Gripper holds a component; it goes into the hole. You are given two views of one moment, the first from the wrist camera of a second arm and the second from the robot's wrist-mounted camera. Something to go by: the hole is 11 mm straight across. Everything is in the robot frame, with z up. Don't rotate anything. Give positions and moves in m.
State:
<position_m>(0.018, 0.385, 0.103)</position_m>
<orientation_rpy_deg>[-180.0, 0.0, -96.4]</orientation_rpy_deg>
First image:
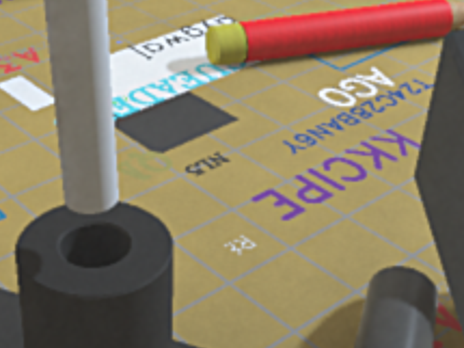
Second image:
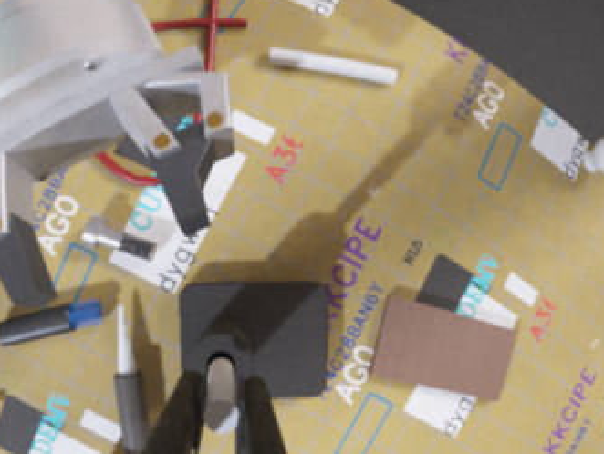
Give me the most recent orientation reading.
[-180.0, 0.0, -96.4]
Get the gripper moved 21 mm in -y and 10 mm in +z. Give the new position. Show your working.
Now at (0.018, 0.385, 0.103)
Move by (0.000, -0.021, 0.010)
x: 0.018 + 0.000 = 0.018
y: 0.385 - 0.021 = 0.364
z: 0.103 + 0.010 = 0.113
=> (0.018, 0.364, 0.113)
